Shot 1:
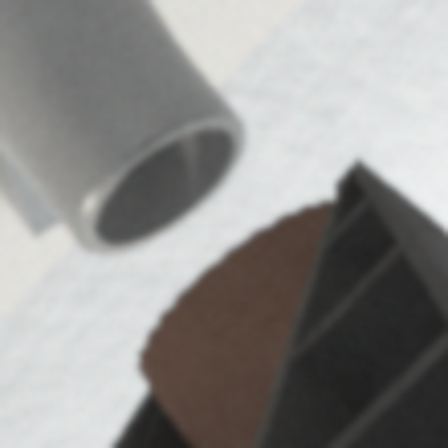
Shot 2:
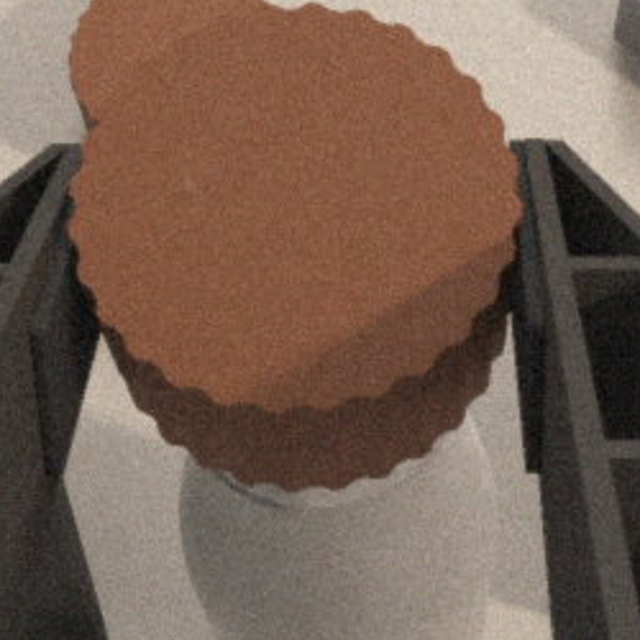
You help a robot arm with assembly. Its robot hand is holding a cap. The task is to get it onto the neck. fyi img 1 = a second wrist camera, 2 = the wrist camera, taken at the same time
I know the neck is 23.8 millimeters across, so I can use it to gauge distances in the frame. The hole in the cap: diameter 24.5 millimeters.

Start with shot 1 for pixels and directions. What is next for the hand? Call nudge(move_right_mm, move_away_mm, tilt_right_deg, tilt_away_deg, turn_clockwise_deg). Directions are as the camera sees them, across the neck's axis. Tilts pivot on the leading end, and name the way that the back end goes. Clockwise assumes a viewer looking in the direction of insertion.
nudge(0.0, -0.3, 0, 0, 0)
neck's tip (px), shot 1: (166, 188)
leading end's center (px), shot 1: (249, 291)
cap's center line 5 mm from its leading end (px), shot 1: (276, 324)
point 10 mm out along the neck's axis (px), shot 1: (217, 251)
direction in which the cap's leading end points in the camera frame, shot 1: [-0.62, -0.73, 0.28]
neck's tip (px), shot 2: (318, 372)
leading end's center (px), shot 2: (309, 296)
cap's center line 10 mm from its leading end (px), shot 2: (301, 241)
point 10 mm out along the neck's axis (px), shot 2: (312, 328)
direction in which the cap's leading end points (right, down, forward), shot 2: [0.00, 0.47, 0.88]
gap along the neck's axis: 1.60 cm
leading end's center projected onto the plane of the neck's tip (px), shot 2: (319, 369)
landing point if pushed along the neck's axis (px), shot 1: (167, 188)
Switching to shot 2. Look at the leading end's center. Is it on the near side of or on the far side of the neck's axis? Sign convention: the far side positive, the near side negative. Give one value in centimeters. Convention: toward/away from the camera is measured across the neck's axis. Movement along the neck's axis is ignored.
0.02
